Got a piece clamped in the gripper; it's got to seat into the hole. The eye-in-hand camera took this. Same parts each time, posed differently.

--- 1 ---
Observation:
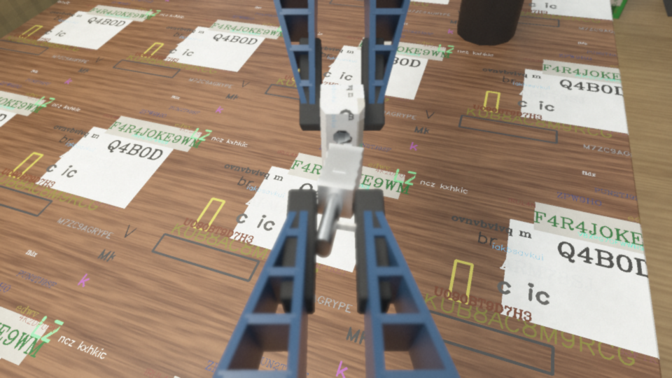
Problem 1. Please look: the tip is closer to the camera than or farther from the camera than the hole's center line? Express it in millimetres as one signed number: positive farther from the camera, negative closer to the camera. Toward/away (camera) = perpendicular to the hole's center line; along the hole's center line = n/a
-0.8

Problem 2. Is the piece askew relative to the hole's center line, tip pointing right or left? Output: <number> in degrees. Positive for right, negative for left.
10.8

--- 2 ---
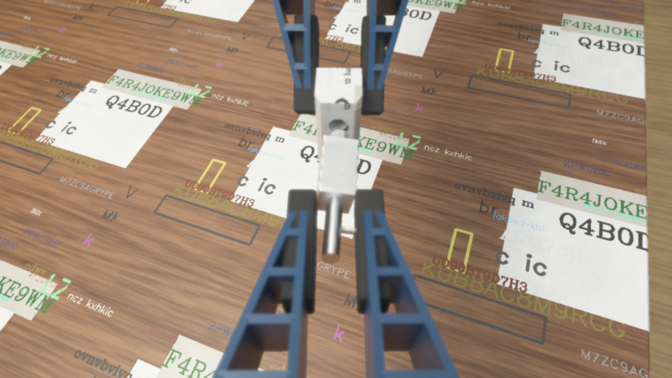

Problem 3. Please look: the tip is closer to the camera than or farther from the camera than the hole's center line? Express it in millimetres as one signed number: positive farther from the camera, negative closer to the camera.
-1.5

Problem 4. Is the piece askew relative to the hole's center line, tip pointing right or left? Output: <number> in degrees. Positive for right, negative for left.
2.3

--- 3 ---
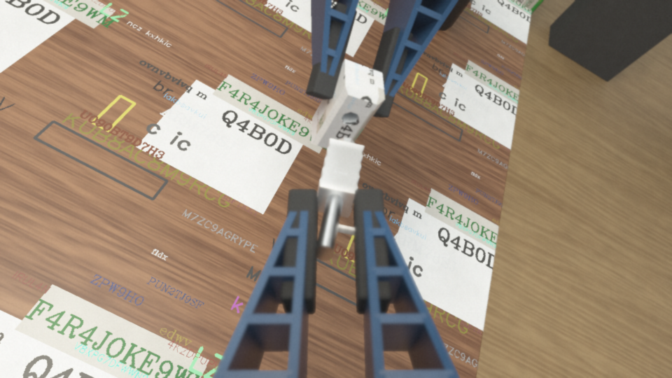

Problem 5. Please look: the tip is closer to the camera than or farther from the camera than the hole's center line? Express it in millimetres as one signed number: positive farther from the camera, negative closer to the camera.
-3.2

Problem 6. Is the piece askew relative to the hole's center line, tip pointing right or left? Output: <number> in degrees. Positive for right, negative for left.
8.9

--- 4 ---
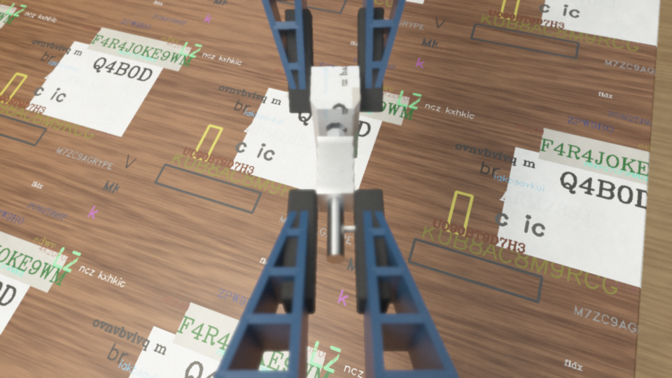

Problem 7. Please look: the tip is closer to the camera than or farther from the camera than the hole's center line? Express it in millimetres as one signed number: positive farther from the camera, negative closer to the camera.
0.0

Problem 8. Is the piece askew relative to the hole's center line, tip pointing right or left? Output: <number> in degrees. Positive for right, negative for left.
0.3

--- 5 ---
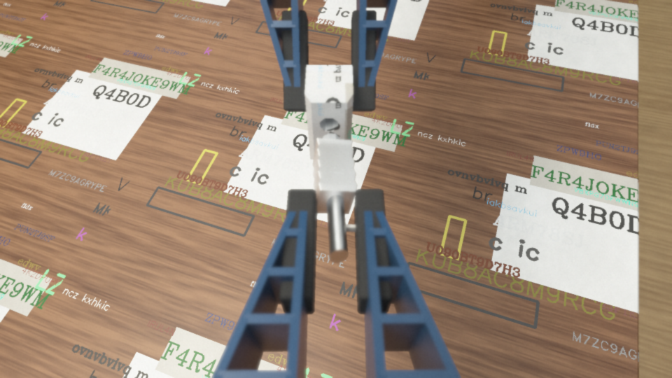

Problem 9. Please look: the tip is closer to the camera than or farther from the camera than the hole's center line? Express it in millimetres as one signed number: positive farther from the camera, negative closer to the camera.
2.1

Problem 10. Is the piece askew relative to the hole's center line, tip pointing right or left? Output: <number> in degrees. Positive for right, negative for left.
-3.1

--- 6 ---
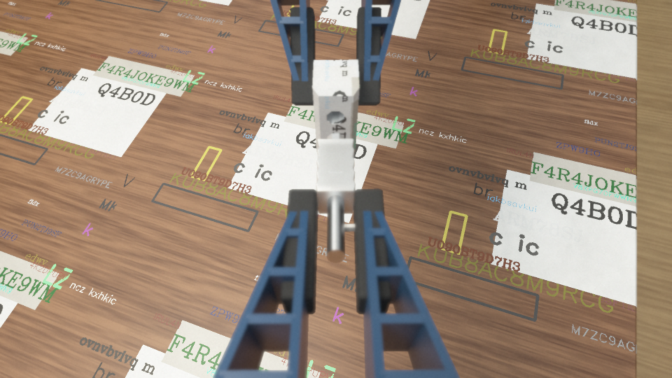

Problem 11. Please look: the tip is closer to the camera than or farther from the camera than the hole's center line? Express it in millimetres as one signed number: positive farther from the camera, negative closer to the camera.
0.0

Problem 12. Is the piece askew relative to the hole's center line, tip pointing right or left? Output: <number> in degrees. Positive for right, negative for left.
0.0

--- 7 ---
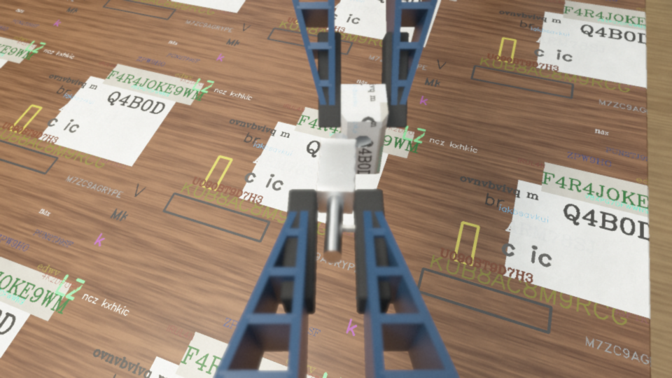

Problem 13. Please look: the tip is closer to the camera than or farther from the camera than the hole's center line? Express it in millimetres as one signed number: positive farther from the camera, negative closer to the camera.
-5.8

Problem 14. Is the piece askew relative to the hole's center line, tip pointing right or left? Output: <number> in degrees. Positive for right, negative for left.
2.8

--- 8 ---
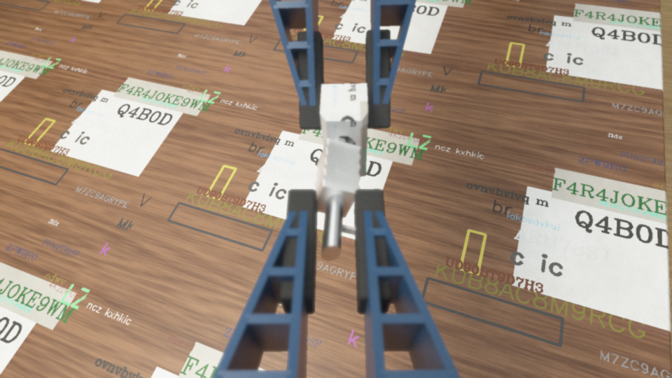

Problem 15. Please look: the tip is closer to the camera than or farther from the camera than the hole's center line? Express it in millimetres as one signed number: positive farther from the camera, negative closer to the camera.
0.1

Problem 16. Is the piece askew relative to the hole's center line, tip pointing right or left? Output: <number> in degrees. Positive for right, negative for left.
2.3
